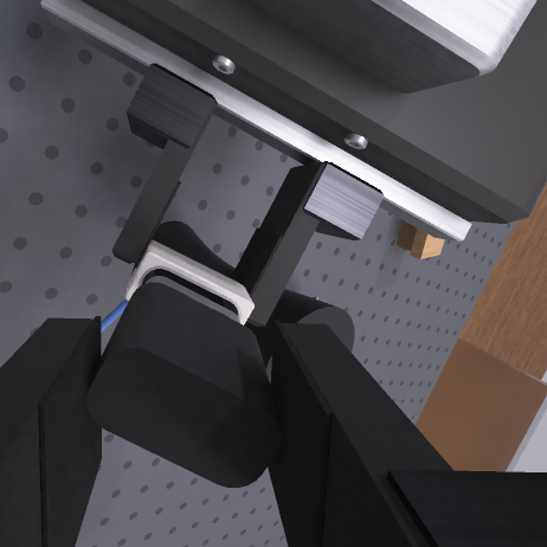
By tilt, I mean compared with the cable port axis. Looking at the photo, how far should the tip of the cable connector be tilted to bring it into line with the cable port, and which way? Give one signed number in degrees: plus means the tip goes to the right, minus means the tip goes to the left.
-4°
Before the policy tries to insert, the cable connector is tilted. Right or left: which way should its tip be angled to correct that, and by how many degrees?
Left, 4 degrees
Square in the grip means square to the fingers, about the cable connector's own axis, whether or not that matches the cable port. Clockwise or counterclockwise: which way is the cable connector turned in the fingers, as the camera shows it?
clockwise
